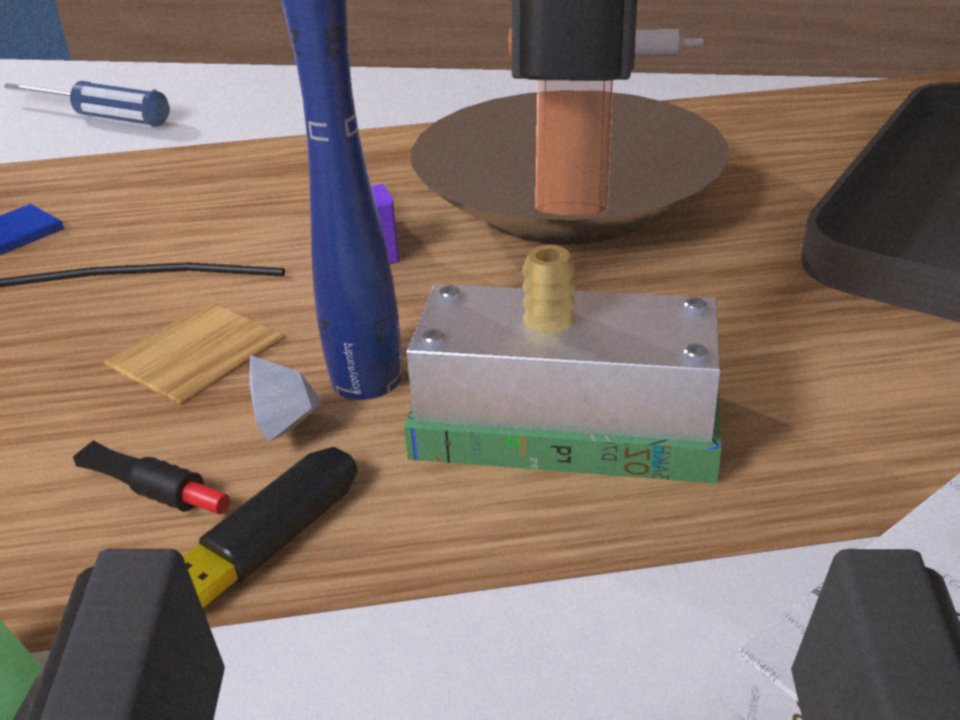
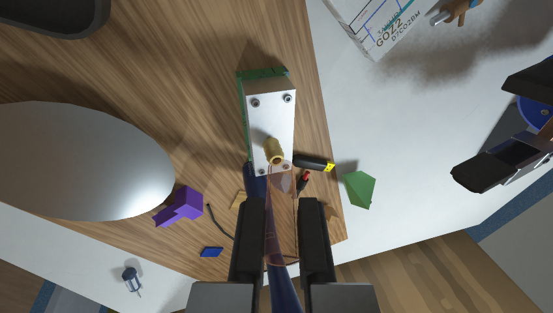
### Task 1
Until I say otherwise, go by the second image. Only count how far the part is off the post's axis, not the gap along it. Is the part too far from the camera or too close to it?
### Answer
Too close to the camera, by 5.3 mm.
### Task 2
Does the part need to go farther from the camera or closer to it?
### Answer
Farther from the camera, by 5.3 mm.
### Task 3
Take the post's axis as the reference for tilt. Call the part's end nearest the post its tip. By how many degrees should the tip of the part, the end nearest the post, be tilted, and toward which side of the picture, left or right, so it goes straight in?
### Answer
14.9° to the left
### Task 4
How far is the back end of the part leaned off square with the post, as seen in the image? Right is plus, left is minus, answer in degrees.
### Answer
-14.9°
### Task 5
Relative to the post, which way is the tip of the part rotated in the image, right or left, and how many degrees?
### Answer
Right, 14.9 degrees
